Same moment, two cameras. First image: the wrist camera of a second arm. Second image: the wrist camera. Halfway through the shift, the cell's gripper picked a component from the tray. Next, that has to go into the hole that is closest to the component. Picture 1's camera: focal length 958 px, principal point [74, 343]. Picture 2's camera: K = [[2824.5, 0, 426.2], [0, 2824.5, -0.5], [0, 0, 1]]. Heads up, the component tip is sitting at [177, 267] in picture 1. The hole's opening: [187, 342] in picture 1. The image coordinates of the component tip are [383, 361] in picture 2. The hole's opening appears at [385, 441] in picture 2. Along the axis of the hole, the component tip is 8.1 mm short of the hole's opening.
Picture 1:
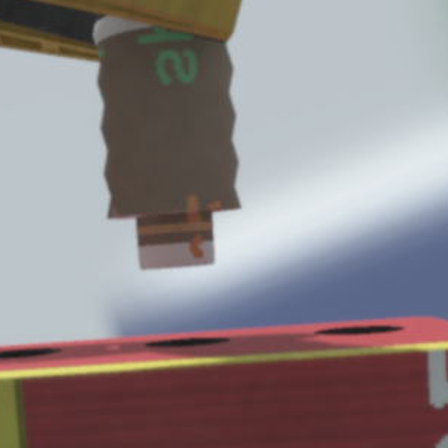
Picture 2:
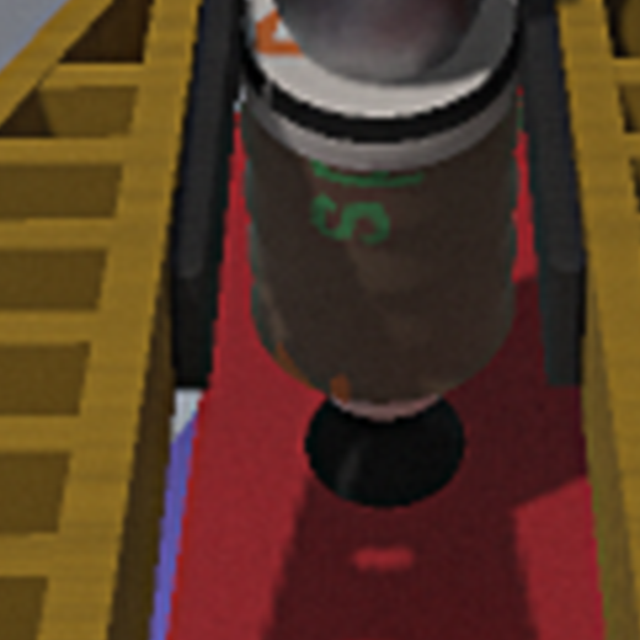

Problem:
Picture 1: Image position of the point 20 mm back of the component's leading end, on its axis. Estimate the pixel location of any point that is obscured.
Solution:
[164, 76]
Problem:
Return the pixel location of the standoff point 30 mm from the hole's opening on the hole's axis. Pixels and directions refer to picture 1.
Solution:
[168, 57]
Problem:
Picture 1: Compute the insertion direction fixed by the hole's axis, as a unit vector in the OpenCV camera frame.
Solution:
[0.08, 0.99, 0.09]
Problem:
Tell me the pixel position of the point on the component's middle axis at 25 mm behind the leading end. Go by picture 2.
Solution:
[379, 48]
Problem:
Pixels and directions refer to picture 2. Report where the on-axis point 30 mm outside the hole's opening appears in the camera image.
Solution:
[379, 84]
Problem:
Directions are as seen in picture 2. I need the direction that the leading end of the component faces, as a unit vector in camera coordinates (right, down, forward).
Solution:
[0.00, 0.71, 0.71]
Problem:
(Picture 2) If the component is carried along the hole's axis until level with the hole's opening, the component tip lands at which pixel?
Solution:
[385, 448]
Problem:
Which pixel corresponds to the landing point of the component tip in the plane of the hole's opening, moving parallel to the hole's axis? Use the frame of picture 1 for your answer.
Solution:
[182, 342]
